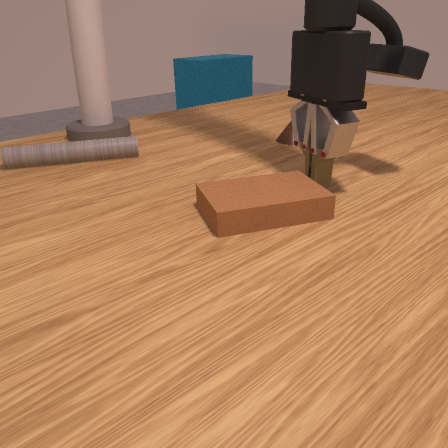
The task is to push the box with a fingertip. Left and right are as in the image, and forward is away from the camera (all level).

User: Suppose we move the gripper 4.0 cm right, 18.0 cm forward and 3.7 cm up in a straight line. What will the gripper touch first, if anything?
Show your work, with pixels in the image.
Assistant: Path of the gripper's tip: (317, 183) to (322, 108)
Height above the table: 0.4 cm to 4.1 cm
Nothing is in the way.
Answer: Nothing
